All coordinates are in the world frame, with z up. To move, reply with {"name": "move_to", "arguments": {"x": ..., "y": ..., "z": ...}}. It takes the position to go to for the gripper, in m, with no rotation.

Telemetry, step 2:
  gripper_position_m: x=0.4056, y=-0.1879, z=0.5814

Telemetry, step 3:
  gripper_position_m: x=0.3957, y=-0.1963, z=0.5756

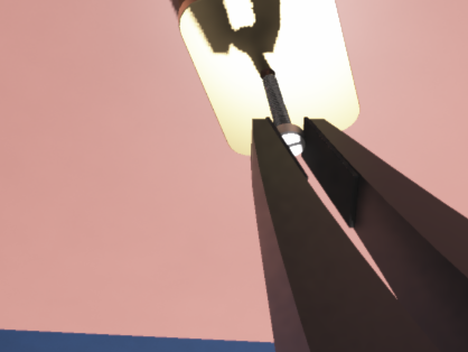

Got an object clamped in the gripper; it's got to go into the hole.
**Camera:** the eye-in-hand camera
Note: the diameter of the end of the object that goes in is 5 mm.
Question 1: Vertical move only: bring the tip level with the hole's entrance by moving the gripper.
{"name": "move_to", "arguments": {"x": 0.3957, "y": -0.1963, "z": 0.5737}}
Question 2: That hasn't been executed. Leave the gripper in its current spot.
{"name": "move_to", "arguments": {"x": 0.3957, "y": -0.1963, "z": 0.5756}}
